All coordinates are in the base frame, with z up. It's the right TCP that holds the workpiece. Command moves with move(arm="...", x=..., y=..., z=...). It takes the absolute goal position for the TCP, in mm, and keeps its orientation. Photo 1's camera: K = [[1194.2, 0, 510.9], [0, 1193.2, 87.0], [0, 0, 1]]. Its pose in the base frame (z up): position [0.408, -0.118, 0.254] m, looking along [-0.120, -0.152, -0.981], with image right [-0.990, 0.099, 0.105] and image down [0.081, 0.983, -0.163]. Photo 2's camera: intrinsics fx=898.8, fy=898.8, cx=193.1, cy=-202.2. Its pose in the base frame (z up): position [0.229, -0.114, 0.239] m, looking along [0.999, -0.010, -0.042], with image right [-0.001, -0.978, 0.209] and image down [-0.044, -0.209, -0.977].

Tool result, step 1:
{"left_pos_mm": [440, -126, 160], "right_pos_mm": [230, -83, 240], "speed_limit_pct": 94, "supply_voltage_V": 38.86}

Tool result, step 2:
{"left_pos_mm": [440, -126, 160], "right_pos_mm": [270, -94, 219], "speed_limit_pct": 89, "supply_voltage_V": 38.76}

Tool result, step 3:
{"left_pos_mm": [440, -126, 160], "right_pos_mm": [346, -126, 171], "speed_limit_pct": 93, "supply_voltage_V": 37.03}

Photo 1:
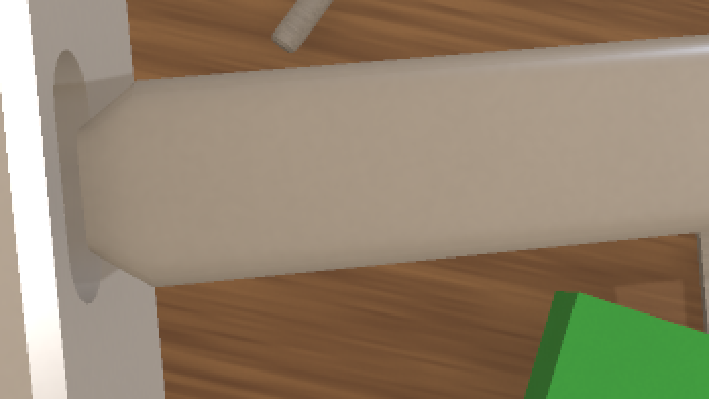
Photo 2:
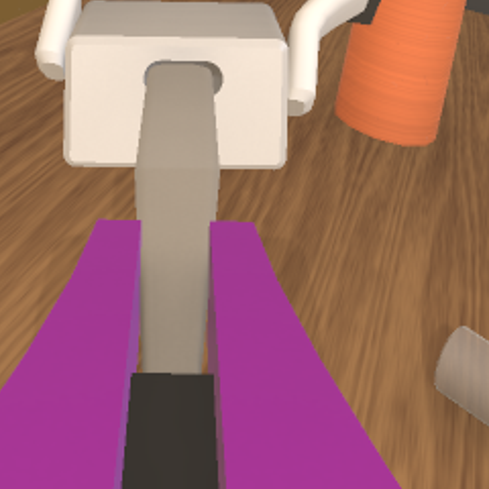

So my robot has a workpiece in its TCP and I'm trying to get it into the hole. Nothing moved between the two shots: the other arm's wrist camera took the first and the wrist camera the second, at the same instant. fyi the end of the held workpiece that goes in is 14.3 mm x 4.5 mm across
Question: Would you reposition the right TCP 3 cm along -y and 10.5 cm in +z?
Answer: move(arm="right", x=346, y=-156, z=276)
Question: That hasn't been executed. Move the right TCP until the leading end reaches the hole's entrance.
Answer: move(arm="right", x=347, y=-127, z=169)
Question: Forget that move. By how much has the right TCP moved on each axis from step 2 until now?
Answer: [76, -32, -48]
